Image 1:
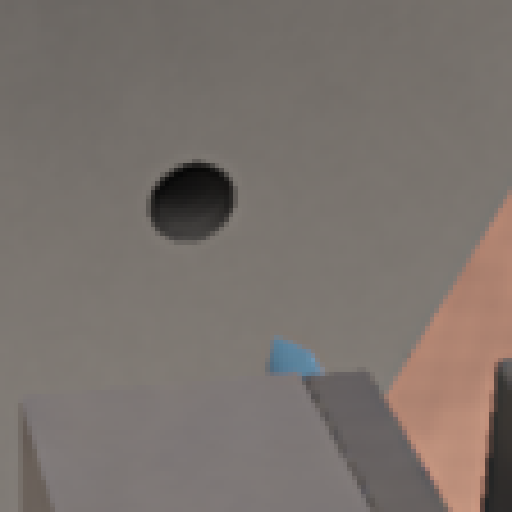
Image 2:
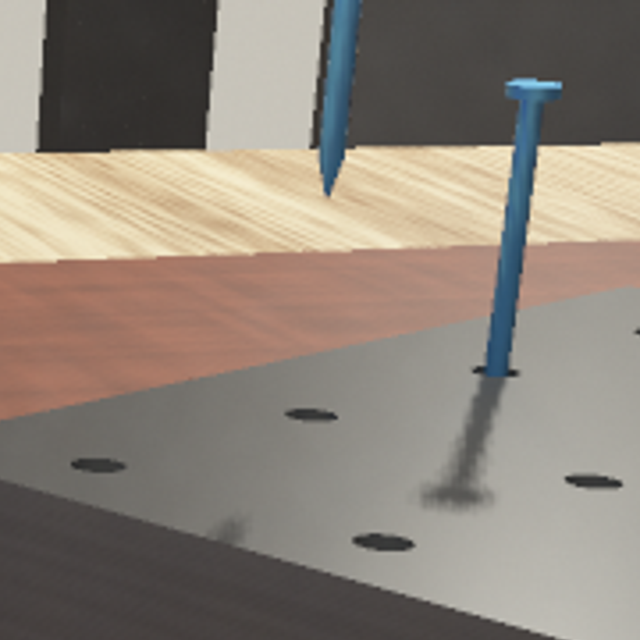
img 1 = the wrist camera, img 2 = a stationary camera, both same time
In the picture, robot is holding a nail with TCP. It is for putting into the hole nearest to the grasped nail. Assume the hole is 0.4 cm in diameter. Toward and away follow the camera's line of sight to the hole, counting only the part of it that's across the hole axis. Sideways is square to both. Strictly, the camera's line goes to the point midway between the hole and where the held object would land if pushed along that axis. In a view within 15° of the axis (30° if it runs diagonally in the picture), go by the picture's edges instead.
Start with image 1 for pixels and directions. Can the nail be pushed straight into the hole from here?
Yes. It's lined up and straight, so slide it straight in.
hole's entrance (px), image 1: (191, 202)
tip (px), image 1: (276, 340)
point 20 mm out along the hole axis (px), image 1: (282, 378)
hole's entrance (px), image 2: (311, 415)
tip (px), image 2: (327, 197)
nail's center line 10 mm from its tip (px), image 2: (342, 56)
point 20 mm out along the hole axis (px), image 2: (340, 145)
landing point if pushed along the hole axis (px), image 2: (304, 414)
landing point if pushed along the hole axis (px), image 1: (204, 202)
